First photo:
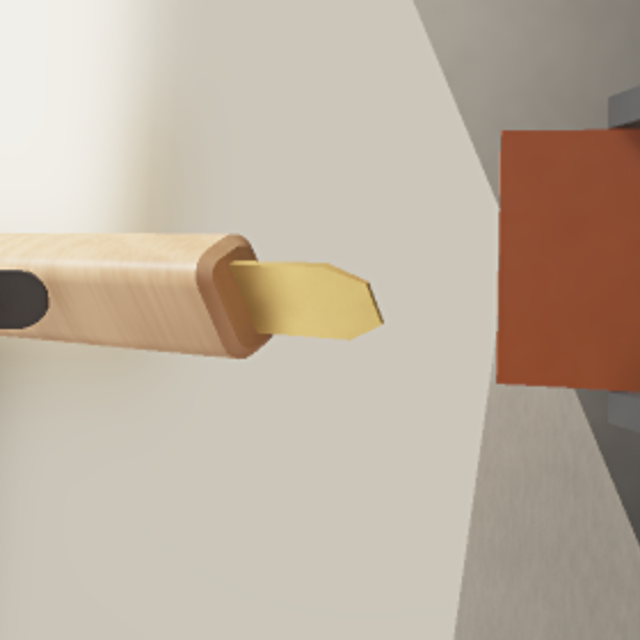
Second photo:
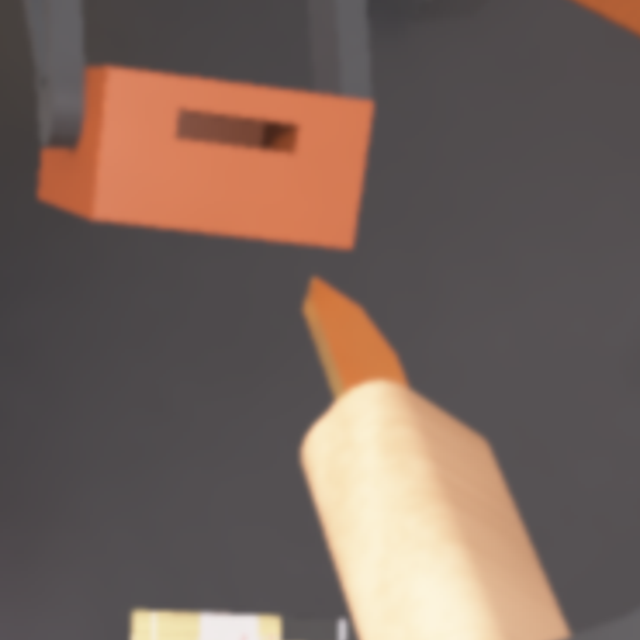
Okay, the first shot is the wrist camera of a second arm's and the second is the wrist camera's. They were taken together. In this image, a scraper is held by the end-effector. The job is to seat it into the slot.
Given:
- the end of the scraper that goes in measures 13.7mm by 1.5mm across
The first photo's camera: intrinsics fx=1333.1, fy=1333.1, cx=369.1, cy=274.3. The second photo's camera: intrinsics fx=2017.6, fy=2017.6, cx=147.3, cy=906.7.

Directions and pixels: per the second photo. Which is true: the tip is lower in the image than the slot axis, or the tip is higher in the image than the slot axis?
lower
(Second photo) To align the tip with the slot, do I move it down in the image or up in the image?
up
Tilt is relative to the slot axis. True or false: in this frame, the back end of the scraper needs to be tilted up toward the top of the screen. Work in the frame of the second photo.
True
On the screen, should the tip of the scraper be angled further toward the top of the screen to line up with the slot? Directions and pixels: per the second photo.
No
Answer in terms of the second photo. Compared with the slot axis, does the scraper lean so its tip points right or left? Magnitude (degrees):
right, 1 degree
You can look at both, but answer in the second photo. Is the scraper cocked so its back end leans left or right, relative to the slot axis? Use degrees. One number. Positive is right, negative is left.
-1
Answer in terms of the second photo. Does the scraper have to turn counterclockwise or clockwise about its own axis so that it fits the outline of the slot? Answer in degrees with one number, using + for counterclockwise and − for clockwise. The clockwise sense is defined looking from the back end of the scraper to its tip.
27
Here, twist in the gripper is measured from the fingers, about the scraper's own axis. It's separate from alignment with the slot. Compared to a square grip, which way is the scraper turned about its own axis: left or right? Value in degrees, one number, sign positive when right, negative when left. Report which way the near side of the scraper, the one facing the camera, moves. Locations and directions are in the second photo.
27
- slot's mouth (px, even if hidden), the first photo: (505, 255)
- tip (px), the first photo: (375, 303)
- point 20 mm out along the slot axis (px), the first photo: (368, 252)
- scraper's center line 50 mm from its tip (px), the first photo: (174, 293)
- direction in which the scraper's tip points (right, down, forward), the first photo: [0.73, 0.02, -0.68]
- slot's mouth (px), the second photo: (237, 131)
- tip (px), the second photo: (336, 295)
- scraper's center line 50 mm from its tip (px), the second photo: (436, 559)
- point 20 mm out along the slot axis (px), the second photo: (276, 135)
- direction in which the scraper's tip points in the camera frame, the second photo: [-0.15, -0.74, 0.65]
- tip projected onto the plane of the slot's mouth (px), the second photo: (286, 277)
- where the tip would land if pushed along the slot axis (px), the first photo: (526, 309)
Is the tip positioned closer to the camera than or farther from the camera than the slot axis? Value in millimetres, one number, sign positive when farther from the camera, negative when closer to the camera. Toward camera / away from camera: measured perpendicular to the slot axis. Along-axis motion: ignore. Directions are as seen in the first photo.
17.3
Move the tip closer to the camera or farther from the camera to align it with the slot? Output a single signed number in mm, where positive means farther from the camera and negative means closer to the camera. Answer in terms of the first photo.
-17.3
